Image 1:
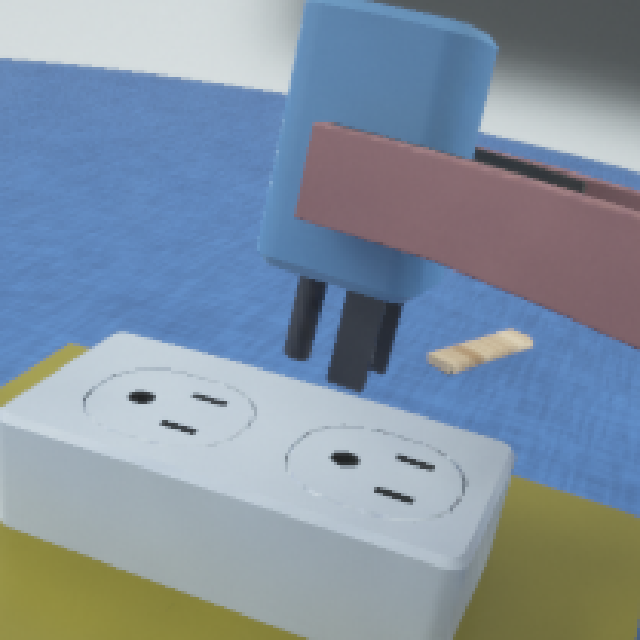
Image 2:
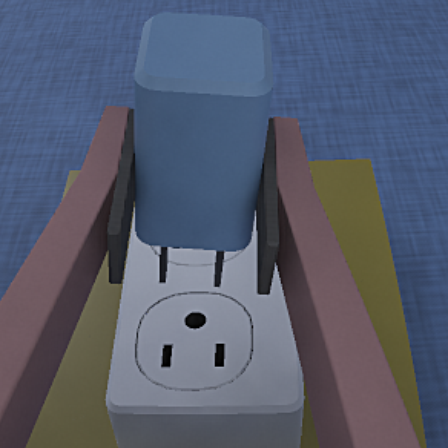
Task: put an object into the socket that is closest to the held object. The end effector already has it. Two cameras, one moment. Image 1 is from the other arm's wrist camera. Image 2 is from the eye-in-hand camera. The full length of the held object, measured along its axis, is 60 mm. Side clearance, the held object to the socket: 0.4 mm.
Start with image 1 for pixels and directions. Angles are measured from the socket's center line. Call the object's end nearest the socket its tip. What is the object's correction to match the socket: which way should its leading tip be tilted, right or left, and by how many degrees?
Right, 5 degrees
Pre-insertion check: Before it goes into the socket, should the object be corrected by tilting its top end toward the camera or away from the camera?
Its top end should be tilted 6° toward the camera.
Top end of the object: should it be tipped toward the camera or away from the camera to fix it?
toward
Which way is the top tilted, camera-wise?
Away from the camera.
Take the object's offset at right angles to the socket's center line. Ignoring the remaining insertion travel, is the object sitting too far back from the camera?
Yes.
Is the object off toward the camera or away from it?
away
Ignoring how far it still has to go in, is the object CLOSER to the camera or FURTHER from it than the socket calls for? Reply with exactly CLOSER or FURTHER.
FURTHER
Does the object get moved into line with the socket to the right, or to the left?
right
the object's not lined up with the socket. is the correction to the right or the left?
to the right
